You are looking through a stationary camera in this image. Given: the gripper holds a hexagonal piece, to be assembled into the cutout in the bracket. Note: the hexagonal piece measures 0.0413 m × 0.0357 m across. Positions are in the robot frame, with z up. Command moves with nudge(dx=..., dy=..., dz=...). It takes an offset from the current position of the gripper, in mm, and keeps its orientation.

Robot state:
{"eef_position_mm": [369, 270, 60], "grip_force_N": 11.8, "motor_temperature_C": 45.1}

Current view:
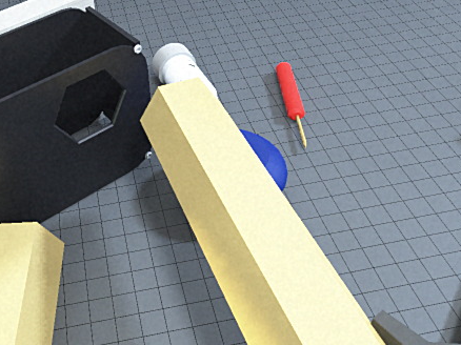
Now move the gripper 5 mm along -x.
nudge(dx=-5, dy=0, dz=0)
